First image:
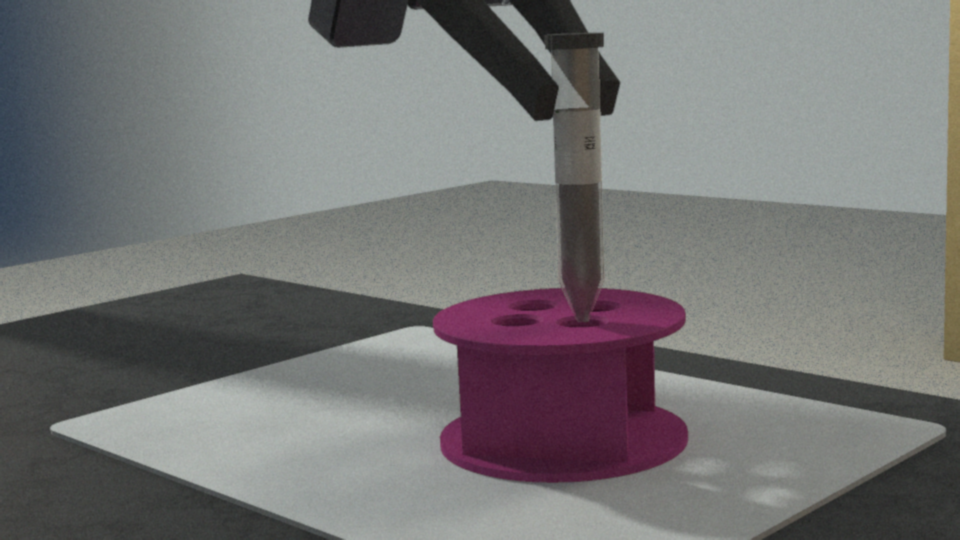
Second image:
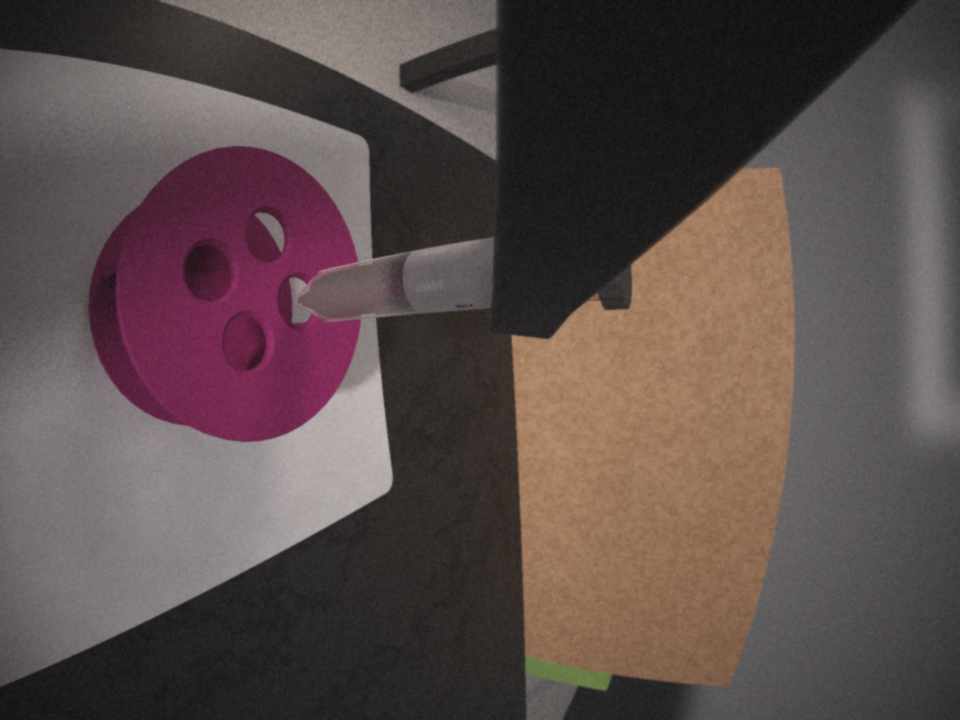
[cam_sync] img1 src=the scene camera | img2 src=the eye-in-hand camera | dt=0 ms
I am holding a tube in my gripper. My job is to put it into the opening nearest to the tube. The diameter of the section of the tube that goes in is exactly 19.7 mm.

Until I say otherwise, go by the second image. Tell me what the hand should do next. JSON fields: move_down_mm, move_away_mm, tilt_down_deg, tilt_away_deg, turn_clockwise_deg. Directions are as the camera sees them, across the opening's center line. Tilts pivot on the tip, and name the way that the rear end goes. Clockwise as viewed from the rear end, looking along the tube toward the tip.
{"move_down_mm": 0.2, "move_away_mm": -0.1, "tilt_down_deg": 0, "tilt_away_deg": 0, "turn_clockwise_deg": 0}
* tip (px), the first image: (582, 320)
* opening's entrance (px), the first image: (582, 321)
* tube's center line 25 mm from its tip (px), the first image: (581, 263)
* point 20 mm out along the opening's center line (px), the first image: (580, 275)
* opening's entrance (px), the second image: (299, 301)
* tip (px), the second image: (300, 300)
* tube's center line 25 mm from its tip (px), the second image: (342, 293)
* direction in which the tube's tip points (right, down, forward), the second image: [-0.89, 0.01, 0.45]
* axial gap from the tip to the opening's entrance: 0.2 mm
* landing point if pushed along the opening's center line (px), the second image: (300, 300)
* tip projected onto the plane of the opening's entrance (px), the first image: (582, 321)
